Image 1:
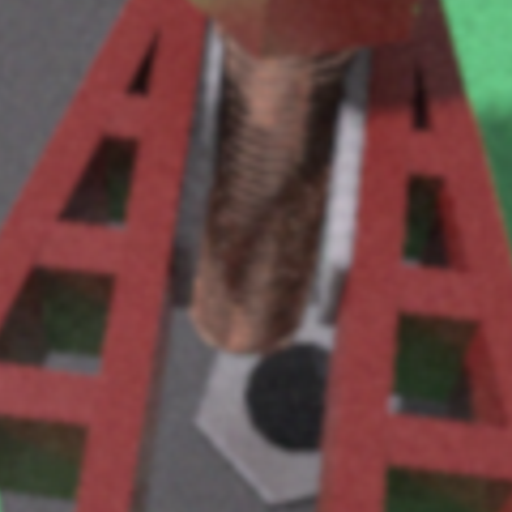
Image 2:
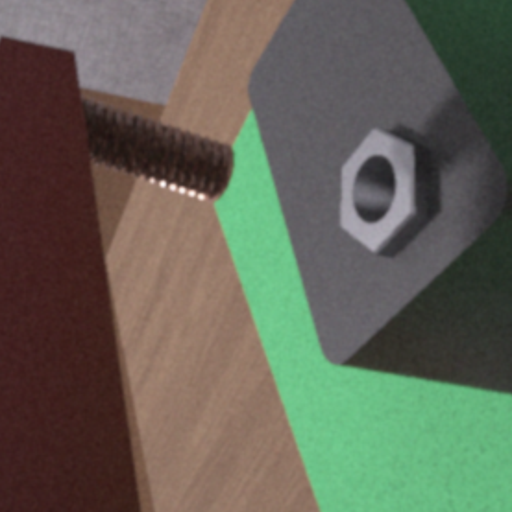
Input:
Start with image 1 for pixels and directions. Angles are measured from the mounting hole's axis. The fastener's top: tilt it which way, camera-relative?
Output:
Toward the camera.

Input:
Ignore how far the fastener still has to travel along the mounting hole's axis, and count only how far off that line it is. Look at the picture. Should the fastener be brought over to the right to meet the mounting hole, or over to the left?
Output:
right
